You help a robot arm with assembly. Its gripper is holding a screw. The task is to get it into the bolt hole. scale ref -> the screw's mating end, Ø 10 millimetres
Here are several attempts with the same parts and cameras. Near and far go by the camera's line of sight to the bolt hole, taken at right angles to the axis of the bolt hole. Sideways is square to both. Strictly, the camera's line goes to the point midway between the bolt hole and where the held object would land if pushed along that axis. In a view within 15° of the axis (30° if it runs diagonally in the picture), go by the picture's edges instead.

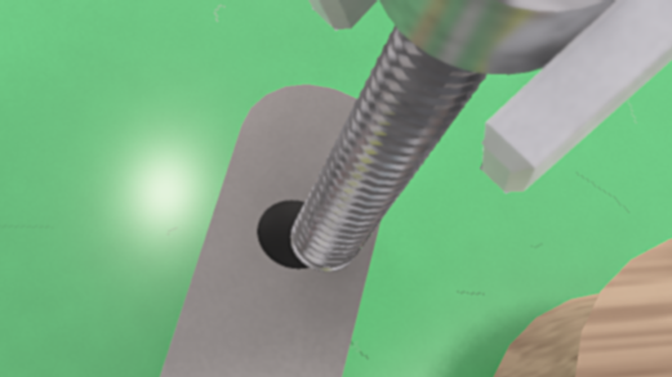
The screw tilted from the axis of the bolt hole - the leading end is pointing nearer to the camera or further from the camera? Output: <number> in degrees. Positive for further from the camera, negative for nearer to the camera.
0
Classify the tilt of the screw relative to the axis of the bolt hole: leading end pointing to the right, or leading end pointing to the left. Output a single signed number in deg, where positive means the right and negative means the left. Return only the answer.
0
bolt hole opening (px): (295, 234)
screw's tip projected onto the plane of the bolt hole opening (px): (323, 242)

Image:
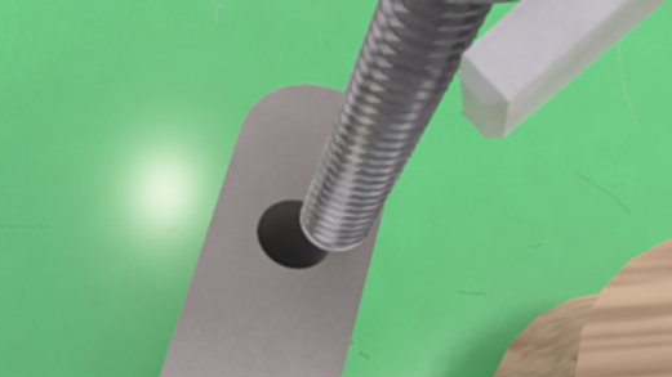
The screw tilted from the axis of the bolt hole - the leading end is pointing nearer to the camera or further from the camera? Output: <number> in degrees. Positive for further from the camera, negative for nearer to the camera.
-1
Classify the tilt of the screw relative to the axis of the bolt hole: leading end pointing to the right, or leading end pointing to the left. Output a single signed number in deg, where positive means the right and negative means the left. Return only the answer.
4
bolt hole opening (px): (295, 234)
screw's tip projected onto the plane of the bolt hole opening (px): (328, 232)

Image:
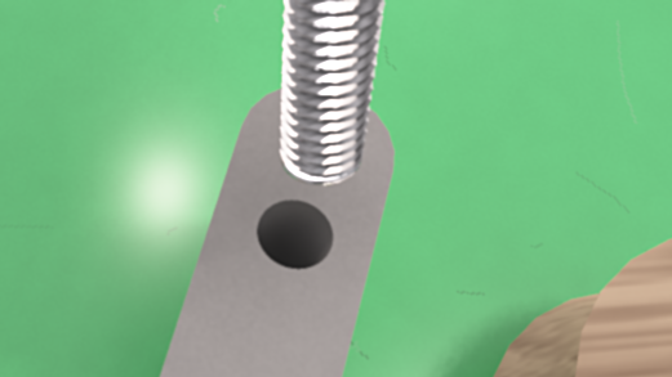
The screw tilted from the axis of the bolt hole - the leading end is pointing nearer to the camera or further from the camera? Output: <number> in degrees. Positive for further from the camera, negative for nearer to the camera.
-9
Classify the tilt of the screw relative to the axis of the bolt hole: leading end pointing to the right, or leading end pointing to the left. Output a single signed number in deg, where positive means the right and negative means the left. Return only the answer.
16
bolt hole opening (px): (295, 234)
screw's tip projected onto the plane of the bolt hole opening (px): (287, 226)

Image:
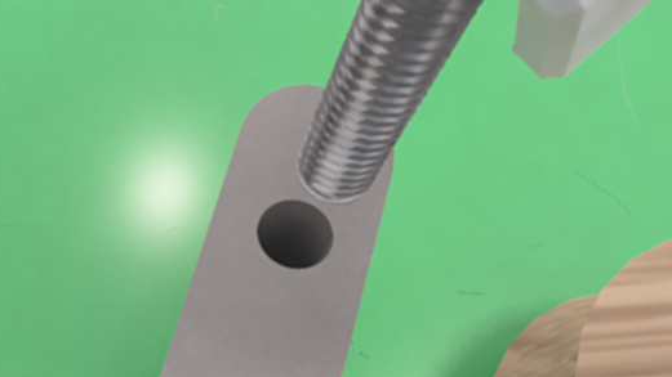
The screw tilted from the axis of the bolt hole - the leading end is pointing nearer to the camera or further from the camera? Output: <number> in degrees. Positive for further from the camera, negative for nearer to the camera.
1
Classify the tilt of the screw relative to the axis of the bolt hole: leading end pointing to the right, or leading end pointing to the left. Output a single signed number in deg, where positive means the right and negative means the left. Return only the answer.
1
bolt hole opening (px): (295, 234)
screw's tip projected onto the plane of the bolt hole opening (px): (303, 227)

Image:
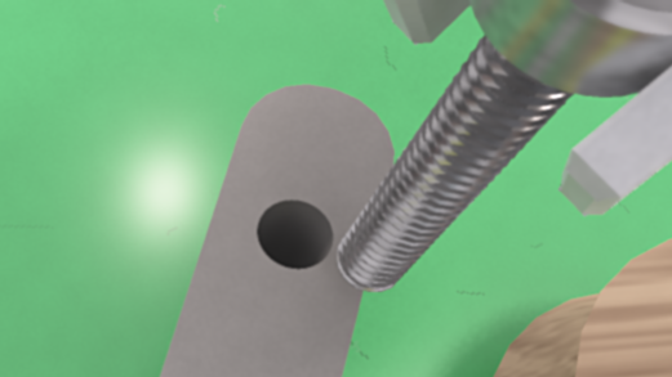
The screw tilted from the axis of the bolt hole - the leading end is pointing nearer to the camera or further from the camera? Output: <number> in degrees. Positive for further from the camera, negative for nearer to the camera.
-2
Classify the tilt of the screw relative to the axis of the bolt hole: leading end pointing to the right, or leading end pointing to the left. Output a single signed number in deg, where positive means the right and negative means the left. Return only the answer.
-1
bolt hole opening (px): (295, 234)
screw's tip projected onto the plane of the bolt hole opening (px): (368, 262)

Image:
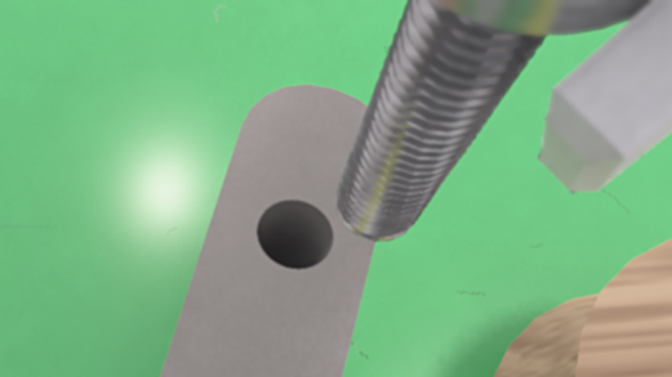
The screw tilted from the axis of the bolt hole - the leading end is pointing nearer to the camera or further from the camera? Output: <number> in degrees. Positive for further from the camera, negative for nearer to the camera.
11
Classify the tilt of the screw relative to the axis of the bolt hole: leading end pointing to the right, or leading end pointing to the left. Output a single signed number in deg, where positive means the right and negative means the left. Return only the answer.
3
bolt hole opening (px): (295, 234)
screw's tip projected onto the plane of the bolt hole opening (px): (328, 274)

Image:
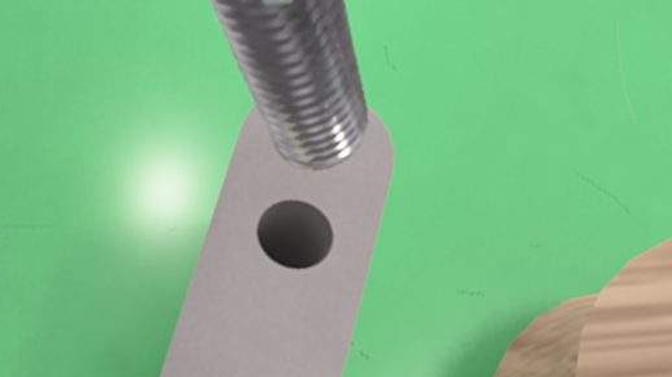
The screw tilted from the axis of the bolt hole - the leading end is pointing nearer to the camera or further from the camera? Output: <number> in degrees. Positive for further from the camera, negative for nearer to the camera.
14
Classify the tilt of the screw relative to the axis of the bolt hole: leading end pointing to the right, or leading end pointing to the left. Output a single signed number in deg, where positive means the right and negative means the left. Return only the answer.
20
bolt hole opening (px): (295, 234)
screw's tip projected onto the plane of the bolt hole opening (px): (259, 258)

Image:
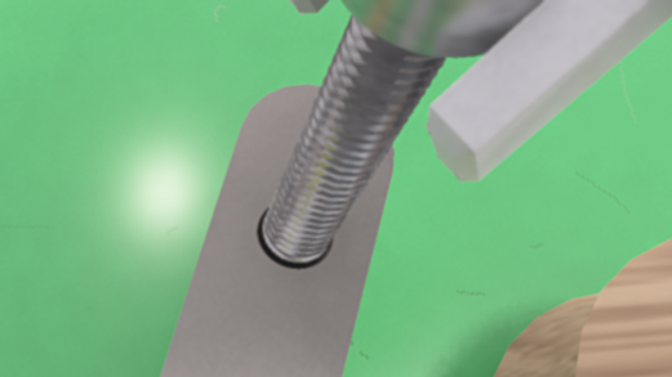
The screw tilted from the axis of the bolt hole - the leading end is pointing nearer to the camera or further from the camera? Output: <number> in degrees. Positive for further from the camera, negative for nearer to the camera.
0
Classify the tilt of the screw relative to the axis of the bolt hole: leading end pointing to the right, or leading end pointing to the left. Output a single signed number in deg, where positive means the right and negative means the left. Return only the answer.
0
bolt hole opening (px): (295, 234)
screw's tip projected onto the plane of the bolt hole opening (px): (295, 234)
